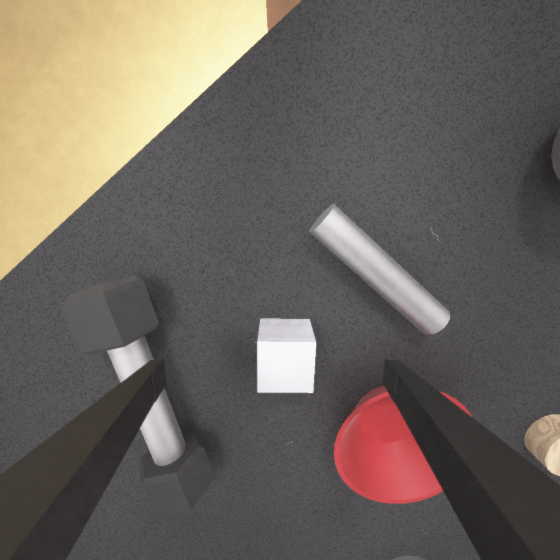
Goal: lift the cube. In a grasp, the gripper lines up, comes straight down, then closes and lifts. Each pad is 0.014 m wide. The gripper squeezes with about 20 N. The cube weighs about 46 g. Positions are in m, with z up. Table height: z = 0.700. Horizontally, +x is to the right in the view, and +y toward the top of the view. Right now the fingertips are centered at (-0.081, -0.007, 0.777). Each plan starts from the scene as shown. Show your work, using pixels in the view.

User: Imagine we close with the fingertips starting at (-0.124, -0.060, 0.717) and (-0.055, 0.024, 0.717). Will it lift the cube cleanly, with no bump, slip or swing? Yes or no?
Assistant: Open fingertips: (218, 389) and (315, 279)
Their height above the table: 0.017 m
Way in: clear.
The fingers overlap it by 0.021 m from their tips.
They meet a corner or a slope.
That's too steep for friction to hold.
Answer: No

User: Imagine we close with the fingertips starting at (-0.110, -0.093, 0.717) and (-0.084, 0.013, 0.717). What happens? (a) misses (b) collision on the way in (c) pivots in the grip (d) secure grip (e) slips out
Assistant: Open fingertips: (238, 425) and (271, 295)
Their height above the table: 0.017 m
Way in: clear.
The fingers overlap it by 0.020 m from their tips.
They meet a corner or a slope.
That's too steep for friction to hold.
Answer: e
